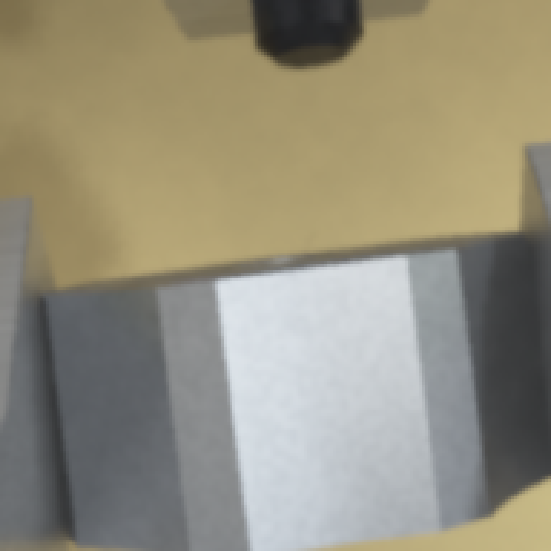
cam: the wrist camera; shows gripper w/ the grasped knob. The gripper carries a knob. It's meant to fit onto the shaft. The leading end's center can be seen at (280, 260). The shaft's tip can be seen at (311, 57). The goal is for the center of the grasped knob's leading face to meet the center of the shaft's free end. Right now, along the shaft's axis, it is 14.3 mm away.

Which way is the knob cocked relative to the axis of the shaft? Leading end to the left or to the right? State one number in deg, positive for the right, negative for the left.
-0.9
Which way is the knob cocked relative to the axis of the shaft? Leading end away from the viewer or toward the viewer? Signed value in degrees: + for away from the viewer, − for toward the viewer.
-9.5
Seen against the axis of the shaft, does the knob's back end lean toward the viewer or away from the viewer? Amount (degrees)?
Away, 9.5°
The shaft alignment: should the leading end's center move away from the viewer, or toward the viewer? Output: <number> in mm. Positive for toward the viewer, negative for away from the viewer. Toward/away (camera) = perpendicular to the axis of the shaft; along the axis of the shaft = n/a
0.1
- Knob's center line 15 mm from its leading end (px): (307, 473)
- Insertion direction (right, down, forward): [-0.11, -0.98, 0.16]
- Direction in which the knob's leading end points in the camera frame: [-0.13, -0.99, -0.01]
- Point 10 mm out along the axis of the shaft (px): (327, 194)
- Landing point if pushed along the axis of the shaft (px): (259, 63)
